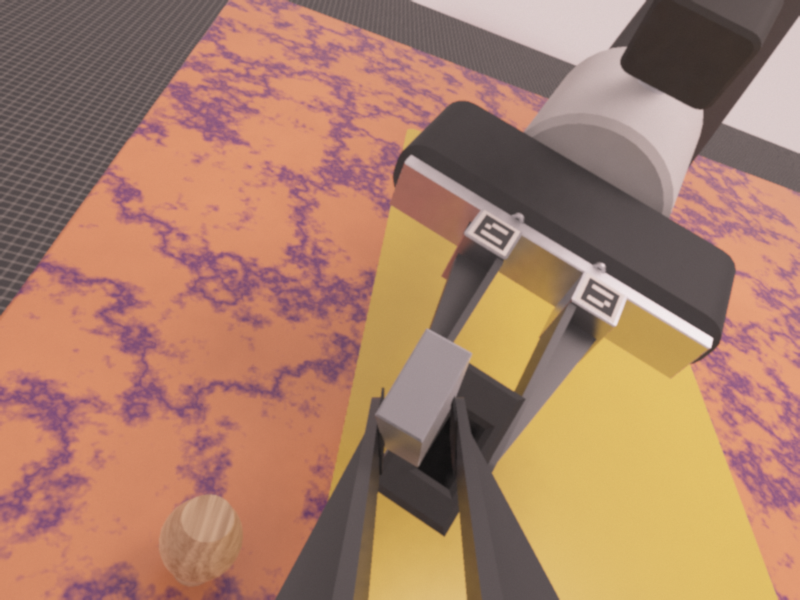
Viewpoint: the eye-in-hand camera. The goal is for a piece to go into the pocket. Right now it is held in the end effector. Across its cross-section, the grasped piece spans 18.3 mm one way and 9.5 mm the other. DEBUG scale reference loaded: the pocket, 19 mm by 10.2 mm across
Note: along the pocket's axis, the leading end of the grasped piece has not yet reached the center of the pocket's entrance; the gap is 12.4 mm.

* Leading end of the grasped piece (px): (419, 424)
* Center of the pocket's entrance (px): (452, 448)
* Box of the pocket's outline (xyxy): [417, 407, 486, 490]
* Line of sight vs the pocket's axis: 7.1 degrees
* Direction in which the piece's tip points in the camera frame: [0.01, 0.34, 0.94]
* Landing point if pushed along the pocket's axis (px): (416, 427)
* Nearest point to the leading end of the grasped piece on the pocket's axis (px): (458, 447)
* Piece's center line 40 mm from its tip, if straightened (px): (434, 413)
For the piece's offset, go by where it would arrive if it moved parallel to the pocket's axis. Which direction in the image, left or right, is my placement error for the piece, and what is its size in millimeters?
Left, 9.7 mm
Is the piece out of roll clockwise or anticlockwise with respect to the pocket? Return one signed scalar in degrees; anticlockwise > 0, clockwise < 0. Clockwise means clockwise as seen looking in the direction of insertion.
2.5
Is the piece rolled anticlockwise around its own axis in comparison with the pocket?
Yes
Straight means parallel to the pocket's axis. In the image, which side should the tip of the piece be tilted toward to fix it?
Left
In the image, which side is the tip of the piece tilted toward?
Right
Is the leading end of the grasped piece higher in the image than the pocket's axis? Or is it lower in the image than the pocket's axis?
Higher
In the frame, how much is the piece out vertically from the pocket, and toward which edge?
5.5 mm, toward the top edge
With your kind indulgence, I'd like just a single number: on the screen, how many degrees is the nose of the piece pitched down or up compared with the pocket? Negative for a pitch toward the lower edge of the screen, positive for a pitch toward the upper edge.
-5.7°
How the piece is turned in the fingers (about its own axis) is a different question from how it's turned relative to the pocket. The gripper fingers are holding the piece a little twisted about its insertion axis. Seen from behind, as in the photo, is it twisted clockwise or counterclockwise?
Clockwise
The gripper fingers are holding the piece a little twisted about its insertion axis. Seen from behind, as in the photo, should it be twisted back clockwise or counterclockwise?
Counterclockwise
